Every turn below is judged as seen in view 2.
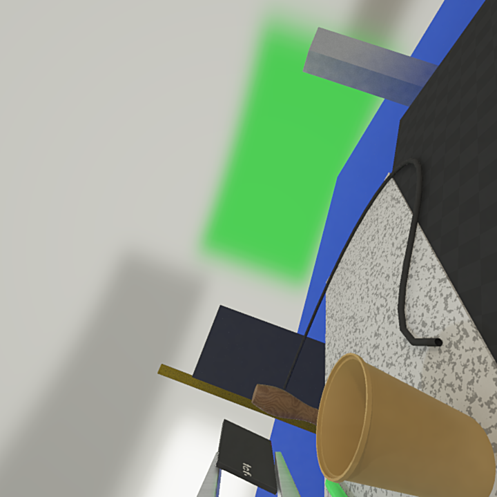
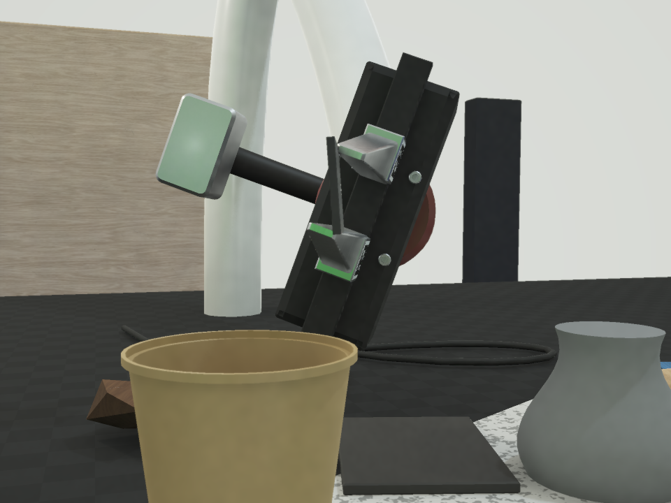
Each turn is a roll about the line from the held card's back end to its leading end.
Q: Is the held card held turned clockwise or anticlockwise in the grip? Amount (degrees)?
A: anticlockwise, 24°
